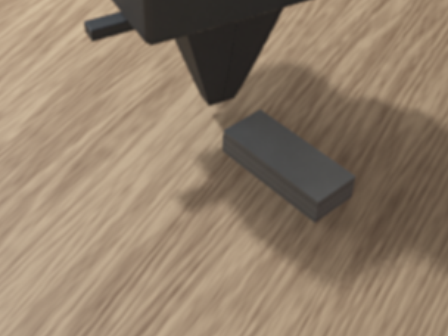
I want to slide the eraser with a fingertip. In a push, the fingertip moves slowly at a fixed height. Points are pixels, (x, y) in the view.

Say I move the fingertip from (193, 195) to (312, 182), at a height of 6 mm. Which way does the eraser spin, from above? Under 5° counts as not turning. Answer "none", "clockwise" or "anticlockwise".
anticlockwise
